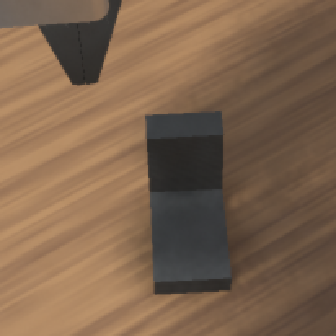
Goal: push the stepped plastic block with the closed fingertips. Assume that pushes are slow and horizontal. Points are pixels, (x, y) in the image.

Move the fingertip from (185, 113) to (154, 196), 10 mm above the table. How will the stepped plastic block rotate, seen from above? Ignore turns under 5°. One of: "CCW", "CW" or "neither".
CCW
